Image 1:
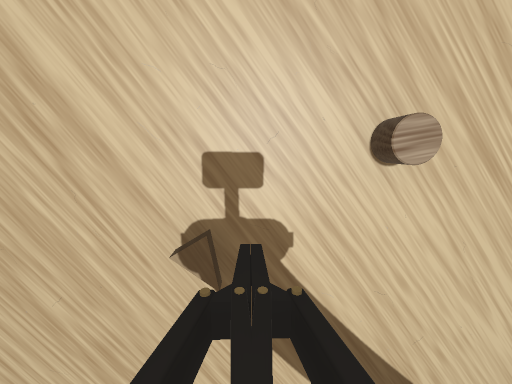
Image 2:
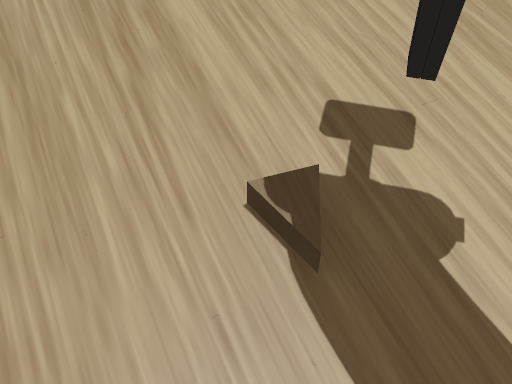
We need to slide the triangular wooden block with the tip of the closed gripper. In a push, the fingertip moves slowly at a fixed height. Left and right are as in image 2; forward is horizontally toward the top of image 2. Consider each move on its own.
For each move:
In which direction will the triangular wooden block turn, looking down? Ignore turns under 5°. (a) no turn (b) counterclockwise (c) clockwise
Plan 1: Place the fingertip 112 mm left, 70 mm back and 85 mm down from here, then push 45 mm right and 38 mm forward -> a
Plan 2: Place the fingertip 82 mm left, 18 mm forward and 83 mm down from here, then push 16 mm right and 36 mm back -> a
